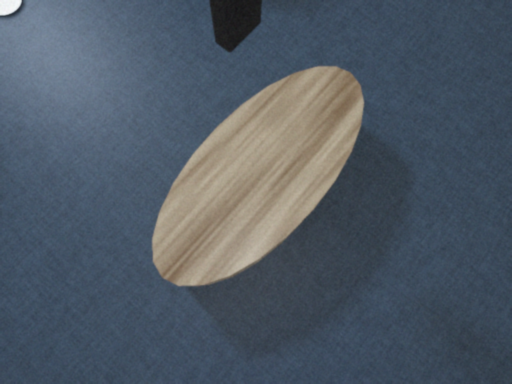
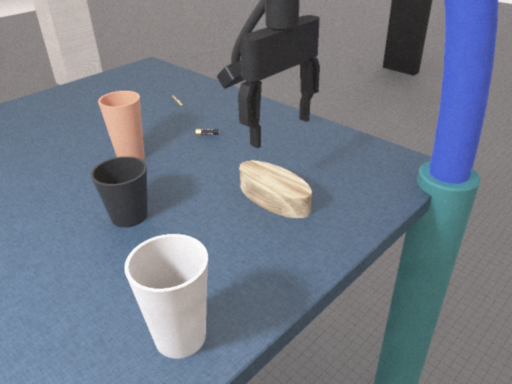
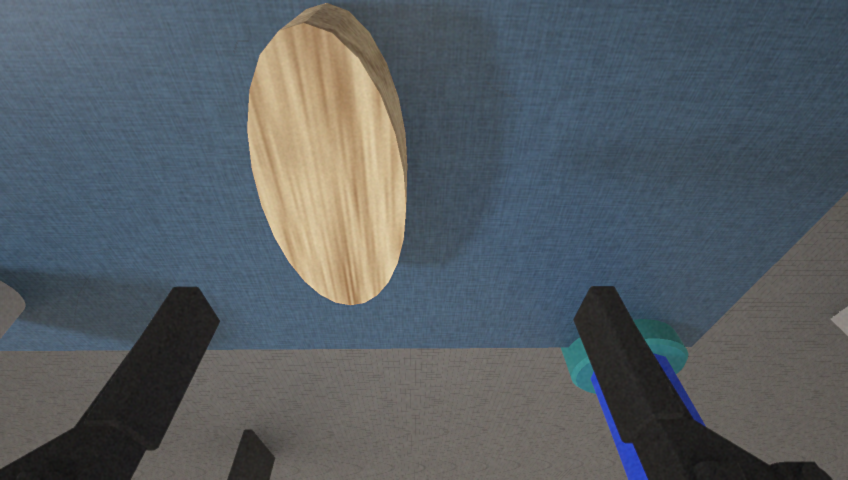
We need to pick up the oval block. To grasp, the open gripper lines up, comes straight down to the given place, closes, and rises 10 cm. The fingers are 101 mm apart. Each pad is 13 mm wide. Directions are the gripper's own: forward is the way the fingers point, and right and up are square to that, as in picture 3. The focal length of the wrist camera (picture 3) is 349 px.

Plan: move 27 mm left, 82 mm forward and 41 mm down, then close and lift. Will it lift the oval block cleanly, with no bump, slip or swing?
Yes.

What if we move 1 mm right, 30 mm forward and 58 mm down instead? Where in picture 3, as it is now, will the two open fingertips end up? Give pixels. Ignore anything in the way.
[294, 329] and [518, 328]

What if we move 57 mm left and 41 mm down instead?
[89, 378] and [382, 376]

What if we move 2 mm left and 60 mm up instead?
[44, 65] and [684, 75]

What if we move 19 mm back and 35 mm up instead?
[76, 265] and [690, 265]
